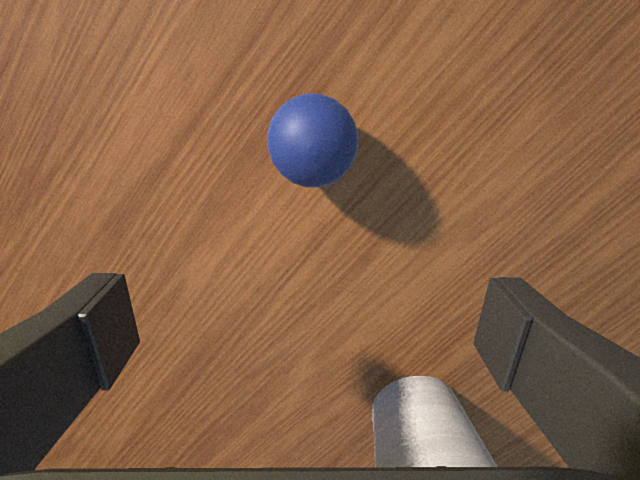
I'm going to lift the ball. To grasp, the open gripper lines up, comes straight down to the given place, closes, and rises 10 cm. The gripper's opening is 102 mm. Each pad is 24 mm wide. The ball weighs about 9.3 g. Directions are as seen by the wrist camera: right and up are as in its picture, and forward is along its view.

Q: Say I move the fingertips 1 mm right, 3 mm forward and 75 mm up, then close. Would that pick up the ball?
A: No

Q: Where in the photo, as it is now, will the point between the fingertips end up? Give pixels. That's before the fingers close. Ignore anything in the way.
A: (311, 60)

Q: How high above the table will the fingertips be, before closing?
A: 20 mm

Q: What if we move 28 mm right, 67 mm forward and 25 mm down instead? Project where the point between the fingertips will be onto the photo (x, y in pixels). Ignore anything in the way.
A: (372, 335)

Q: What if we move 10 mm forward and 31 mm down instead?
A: (310, 399)

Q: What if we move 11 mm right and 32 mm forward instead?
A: (339, 294)
